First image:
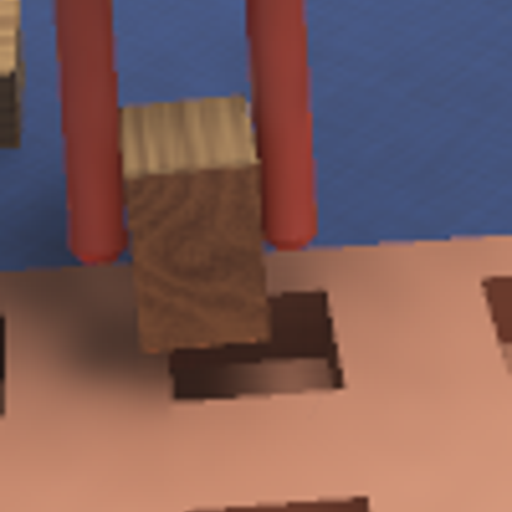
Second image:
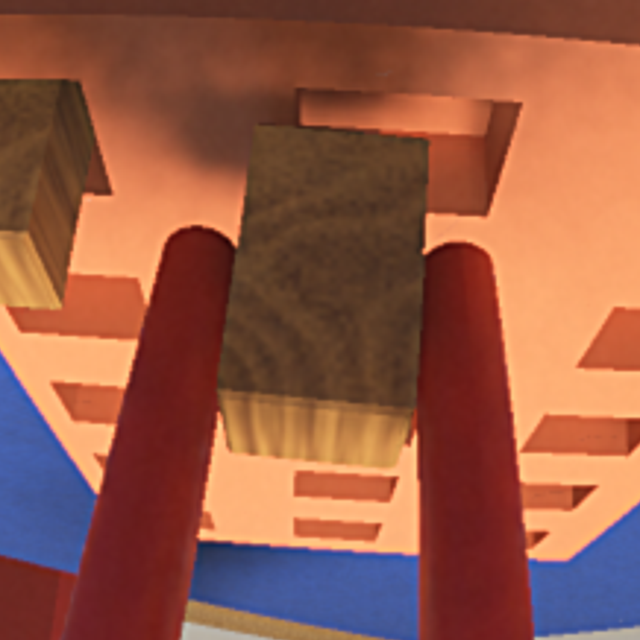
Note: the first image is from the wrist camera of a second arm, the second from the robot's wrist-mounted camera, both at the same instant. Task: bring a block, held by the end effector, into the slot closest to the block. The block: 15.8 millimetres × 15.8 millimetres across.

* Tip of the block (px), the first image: (201, 312)
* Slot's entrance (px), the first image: (252, 344)
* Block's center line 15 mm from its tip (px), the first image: (193, 213)
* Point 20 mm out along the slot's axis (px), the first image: (247, 212)
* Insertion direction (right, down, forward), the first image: [0.01, 0.86, 0.52]
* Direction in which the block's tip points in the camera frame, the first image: [0.05, 0.85, 0.52]
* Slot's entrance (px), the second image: (400, 157)
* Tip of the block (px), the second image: (339, 173)
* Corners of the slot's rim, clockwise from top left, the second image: (294, 87), (523, 102), (487, 217), (295, 205)
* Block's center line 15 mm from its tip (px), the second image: (325, 313)
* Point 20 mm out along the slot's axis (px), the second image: (396, 340)
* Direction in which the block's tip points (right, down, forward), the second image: [0.14, -0.89, 0.44]
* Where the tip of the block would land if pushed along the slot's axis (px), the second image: (341, 141)
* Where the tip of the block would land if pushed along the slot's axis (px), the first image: (202, 337)

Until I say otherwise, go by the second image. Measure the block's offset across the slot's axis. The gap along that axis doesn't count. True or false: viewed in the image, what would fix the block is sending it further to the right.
True

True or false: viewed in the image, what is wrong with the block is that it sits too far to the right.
False

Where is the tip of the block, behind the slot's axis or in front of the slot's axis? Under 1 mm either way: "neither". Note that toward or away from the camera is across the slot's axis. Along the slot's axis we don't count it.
In front

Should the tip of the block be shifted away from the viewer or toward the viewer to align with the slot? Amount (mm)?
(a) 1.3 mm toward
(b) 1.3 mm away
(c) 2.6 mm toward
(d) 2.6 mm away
d

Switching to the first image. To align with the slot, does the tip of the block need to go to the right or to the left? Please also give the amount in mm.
6.2 mm right
